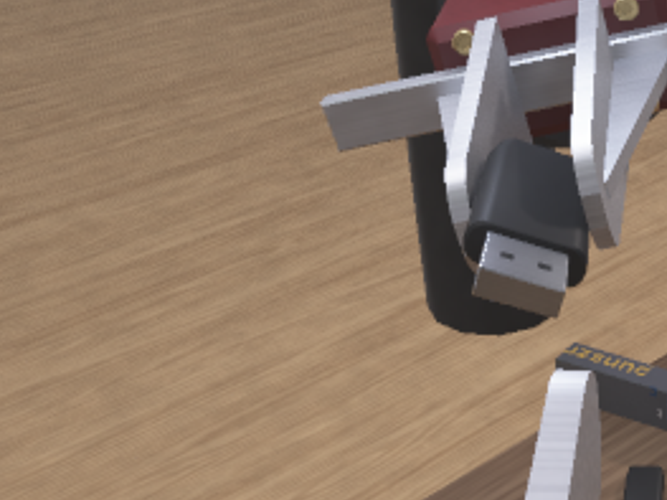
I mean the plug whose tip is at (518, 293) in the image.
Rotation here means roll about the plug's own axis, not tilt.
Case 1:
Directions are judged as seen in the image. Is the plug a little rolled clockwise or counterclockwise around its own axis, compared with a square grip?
Clockwise
